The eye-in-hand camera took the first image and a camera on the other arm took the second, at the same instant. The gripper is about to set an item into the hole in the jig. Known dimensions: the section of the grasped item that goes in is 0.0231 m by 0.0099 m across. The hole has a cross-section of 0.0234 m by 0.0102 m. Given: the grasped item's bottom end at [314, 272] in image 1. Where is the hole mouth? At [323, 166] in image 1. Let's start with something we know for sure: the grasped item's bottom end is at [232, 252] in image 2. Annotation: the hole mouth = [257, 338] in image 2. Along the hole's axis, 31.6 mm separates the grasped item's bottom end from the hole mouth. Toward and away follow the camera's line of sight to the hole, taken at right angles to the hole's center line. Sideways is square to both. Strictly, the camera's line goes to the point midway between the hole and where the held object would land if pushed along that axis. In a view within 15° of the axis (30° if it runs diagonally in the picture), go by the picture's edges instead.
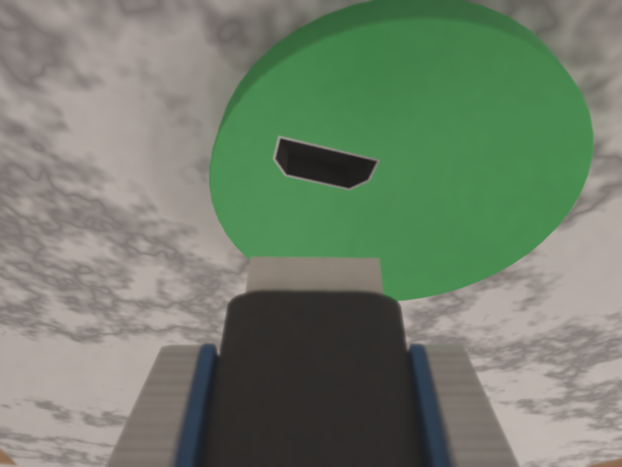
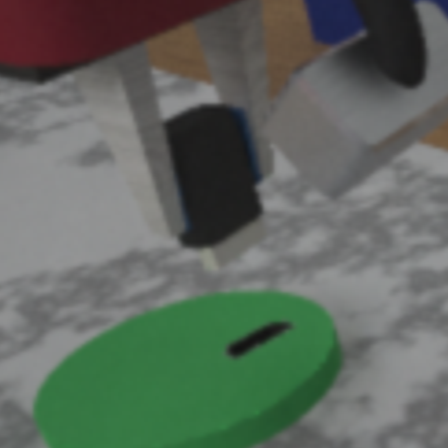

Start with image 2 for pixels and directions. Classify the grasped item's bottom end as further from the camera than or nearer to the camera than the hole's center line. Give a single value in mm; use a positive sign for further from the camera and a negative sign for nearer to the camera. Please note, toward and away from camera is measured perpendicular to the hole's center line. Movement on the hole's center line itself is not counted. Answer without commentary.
0.5
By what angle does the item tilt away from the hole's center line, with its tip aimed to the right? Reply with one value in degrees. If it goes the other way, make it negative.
1
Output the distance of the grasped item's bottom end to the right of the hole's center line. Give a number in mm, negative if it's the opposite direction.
1.3
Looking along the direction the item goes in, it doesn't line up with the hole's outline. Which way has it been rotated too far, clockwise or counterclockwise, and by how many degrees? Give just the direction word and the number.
counterclockwise 15
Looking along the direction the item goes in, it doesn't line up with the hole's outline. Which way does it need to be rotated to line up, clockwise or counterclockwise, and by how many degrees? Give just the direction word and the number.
clockwise 15
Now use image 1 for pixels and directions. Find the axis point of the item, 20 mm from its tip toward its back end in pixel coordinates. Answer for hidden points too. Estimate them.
[313, 376]
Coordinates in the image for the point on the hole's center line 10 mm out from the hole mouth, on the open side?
[323, 195]
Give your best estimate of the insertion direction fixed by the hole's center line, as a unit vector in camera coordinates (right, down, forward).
[0.03, -0.76, 0.65]
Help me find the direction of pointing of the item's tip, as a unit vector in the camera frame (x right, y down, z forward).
[0.01, -0.76, 0.64]
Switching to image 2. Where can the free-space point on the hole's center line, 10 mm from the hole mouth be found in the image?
[248, 312]
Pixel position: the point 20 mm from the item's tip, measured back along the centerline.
[211, 194]
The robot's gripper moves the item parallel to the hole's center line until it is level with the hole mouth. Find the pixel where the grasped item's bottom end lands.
[261, 336]
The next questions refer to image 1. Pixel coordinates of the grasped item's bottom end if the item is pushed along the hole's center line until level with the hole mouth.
[318, 164]
